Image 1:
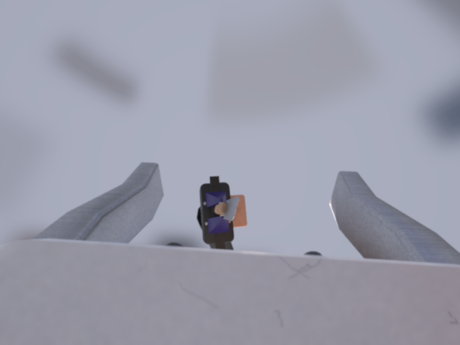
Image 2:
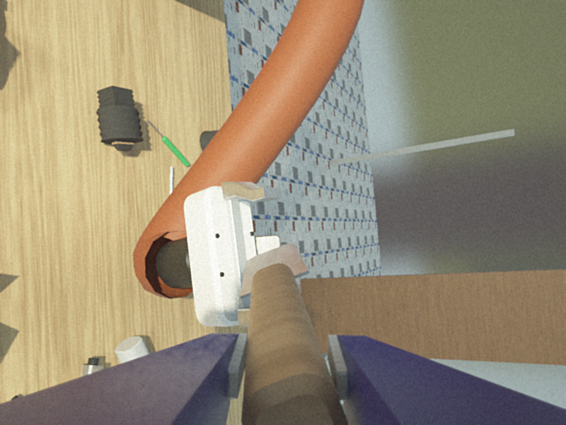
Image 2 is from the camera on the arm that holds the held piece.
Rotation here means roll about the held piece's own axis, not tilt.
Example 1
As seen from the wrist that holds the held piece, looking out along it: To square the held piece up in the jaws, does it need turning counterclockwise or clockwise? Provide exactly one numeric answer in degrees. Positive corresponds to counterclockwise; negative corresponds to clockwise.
-21
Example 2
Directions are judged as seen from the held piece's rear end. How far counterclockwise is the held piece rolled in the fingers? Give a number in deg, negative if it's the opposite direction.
21
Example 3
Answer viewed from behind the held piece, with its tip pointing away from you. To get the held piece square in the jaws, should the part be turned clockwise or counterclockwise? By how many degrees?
21° clockwise
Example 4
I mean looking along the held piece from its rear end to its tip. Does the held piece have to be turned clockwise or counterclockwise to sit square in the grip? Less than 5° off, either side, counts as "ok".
Clockwise
